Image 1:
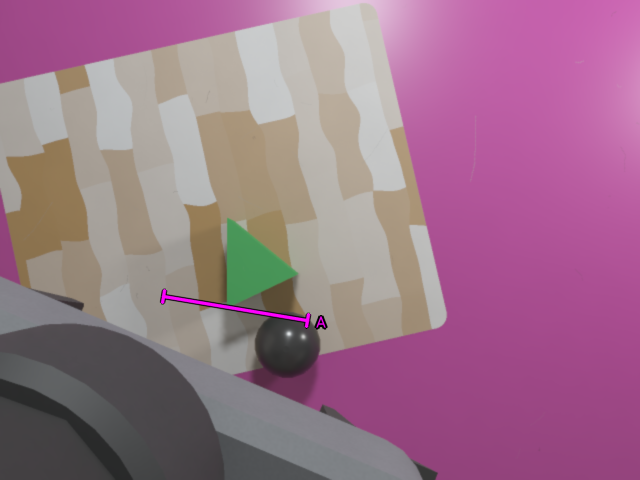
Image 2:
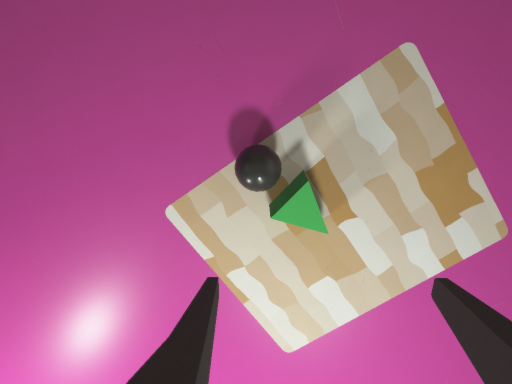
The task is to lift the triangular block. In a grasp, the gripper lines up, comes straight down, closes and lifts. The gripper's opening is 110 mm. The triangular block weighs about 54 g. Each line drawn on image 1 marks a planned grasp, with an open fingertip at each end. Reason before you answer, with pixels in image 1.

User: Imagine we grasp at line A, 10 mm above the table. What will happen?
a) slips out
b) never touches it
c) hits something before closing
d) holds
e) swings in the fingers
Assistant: Open fingertips: (163, 296) and (307, 320)
Way in: a finger hits the ball at (305, 331).
Answer: c
